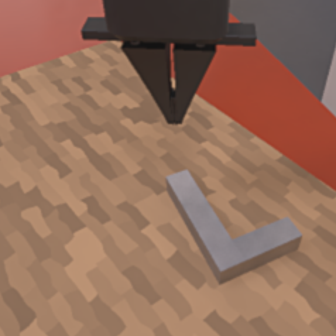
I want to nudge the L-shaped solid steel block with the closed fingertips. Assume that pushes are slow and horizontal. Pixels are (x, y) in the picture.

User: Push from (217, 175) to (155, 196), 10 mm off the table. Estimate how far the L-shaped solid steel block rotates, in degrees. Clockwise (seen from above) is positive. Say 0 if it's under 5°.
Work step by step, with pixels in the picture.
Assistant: In the picture, it goes mostly left.
The center of mass is at (222, 229).
The push's line passes above the center of mass.
Pushing left, above the center of mass, turns it counterclockwise.
Answer: -31
